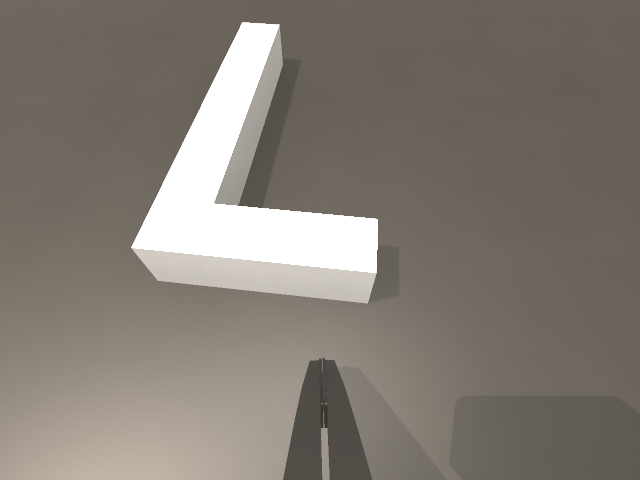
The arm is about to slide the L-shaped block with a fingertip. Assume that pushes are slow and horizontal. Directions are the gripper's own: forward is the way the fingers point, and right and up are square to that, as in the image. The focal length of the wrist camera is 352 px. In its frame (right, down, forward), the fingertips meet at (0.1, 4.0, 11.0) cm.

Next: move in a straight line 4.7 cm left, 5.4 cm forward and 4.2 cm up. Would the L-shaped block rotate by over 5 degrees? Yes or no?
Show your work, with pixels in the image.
The push goes from (322, 368) to (206, 203).
In the image, it goes mostly up.
The center of mass is at (244, 156).
The push's line passes left of the center of mass.
Pushing up, left of the center of mass, turns it clockwise.
Answer: Yes

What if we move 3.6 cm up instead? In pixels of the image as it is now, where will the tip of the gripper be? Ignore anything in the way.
(321, 260)

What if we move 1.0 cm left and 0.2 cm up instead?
(289, 363)
